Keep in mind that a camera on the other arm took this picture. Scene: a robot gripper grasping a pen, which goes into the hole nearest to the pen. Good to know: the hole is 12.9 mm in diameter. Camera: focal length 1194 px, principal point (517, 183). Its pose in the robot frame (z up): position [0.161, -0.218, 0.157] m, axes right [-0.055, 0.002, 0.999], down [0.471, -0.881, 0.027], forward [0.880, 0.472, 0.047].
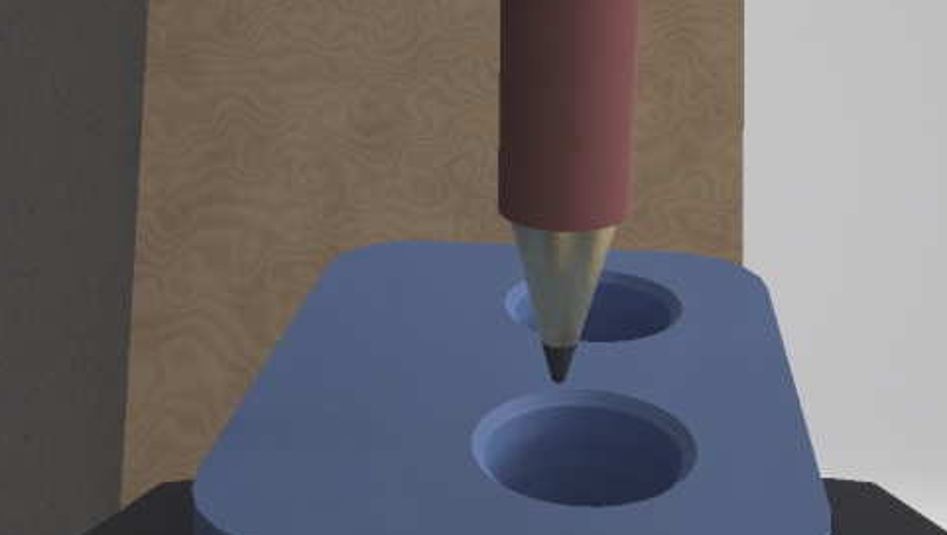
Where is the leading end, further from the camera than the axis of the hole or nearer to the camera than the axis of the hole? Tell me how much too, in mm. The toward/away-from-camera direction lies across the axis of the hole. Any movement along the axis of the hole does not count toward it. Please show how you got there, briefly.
Leading end at (558, 380), hole at (583, 442)
Gap along the axis ≈ 4.0 mm
Pushed straight in, it lands at (556, 435)
Its miss has a component of 6.6 px further from the camera
Scale that way ≈ 7.93 px/mm
Offset = 6.6 / 7.93 = 0.8 mm
Final answer: further, 0.8 mm
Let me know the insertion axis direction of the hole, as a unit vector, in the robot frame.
[0.72, -0.69, 0.02]
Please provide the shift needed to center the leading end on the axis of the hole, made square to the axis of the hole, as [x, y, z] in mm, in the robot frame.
[-0.7, -0.7, 1.7]
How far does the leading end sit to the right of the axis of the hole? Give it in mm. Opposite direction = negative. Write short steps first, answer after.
Leading end at (558, 380), hole at (583, 442)
Gap along the axis ≈ 4.0 mm
Pushed straight in, it lands at (556, 435)
Its miss has a component of 27.3 px to the left
Scale that way ≈ 15.4 px/mm
Offset = 27.3 / 15.4 = 1.8 mm
Final answer: -1.8
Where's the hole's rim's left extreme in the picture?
(484, 438)
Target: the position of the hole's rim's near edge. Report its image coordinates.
(583, 498)
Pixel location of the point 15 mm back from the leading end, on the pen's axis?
(565, 157)
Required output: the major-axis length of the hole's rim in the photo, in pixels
200 px
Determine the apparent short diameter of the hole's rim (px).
103 px
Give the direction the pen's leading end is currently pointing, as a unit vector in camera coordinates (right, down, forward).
[-0.02, 0.95, 0.31]
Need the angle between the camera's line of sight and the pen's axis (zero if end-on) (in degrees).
62°
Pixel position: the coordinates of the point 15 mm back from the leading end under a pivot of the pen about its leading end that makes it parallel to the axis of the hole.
(564, 157)
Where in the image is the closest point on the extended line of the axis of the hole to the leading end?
(585, 387)
